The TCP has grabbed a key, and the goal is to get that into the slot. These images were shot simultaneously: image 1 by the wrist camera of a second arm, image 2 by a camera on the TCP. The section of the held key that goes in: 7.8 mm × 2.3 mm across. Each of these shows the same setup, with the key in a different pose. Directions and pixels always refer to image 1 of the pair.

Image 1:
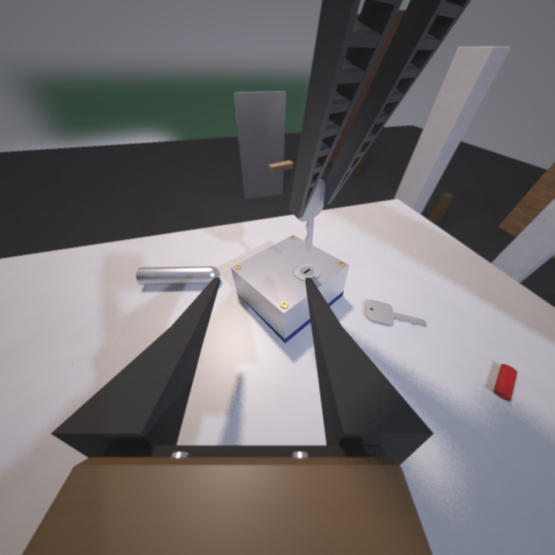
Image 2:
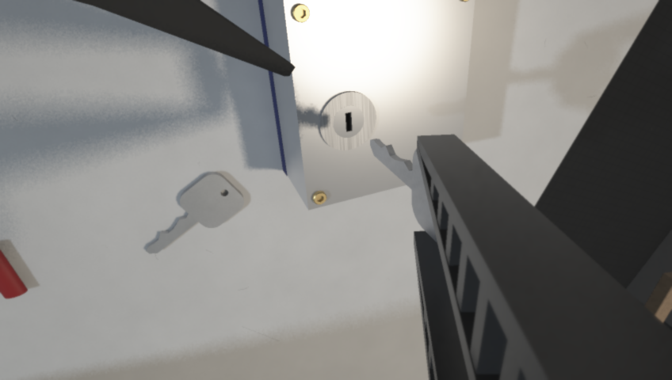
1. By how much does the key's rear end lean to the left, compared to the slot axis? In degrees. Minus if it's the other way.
0.1
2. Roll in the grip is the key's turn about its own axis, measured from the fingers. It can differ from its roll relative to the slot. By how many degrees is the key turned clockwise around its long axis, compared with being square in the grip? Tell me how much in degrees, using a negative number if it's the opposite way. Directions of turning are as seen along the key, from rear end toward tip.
0.0
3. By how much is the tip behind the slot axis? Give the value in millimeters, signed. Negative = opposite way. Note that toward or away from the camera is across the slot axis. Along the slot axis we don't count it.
0
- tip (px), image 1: x=307, y=251
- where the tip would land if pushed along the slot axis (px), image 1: x=306, y=271
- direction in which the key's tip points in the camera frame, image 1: [0.05, 0.74, 0.67]

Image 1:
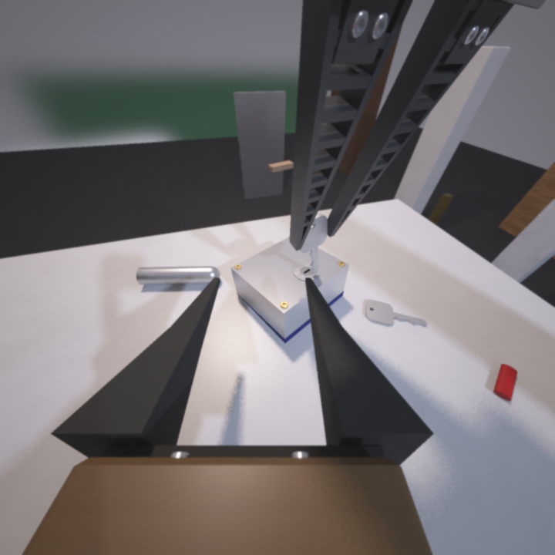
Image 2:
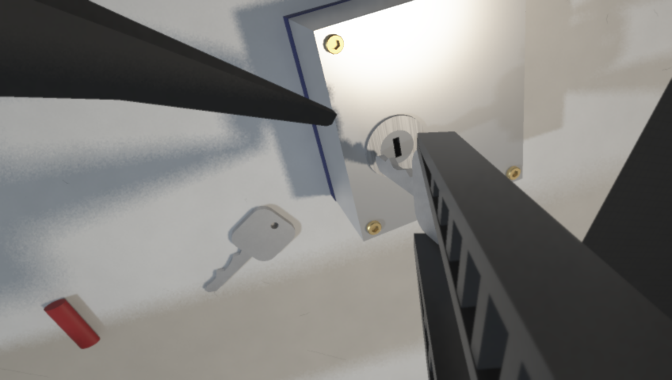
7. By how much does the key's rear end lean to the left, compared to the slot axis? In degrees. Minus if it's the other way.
5.7
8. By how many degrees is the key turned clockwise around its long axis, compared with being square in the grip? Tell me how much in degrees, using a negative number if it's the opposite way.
-0.1
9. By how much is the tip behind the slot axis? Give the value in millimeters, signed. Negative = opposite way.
-5
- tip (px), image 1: x=314, y=273
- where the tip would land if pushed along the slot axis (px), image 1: x=314, y=275
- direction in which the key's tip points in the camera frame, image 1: [0.16, 0.67, 0.72]

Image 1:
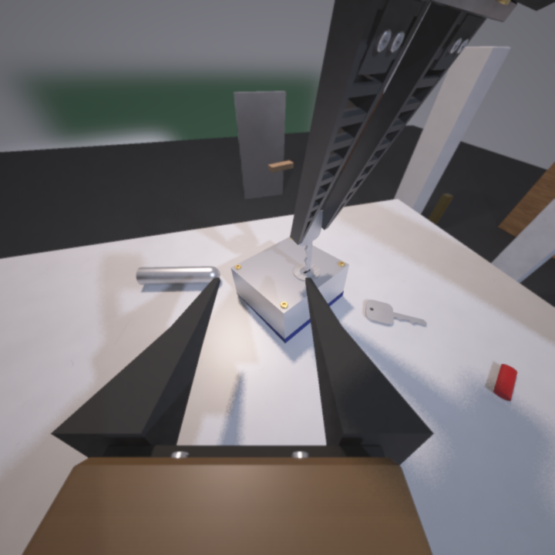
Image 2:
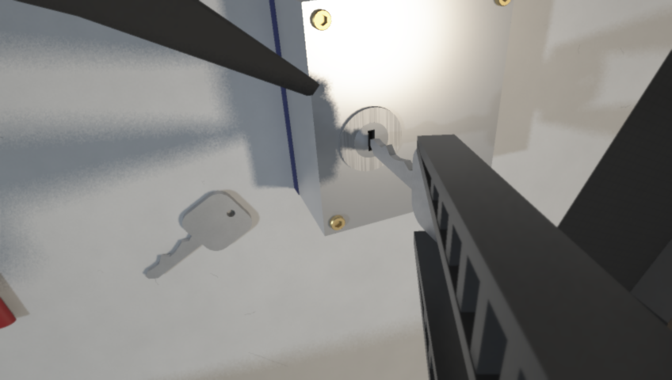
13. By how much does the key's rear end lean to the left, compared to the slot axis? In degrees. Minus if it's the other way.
0.0
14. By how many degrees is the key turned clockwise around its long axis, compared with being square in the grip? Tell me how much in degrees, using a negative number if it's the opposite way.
0.0
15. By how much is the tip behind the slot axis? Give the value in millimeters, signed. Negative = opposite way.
0
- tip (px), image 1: x=306, y=270
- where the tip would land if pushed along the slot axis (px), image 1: x=306, y=271
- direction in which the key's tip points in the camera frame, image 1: [0.05, 0.74, 0.67]
